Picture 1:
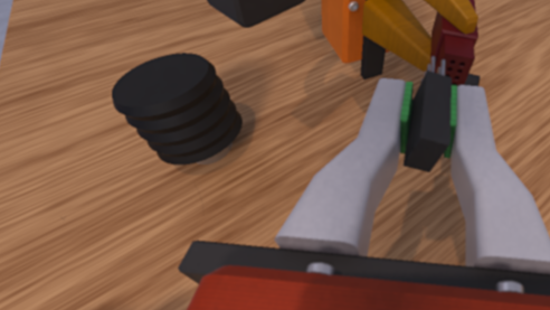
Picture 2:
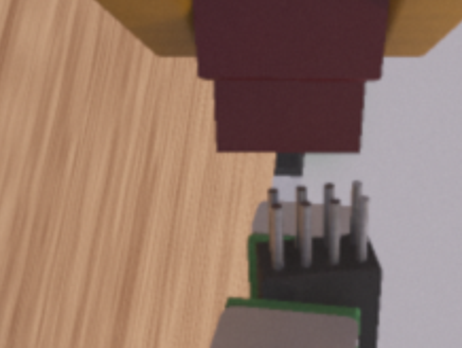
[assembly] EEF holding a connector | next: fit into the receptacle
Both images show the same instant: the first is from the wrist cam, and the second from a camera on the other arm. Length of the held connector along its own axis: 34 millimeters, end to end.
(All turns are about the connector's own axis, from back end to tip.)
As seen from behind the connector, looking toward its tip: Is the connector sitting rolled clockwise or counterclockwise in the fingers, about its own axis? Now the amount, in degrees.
17° clockwise
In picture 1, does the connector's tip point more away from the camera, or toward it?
Away
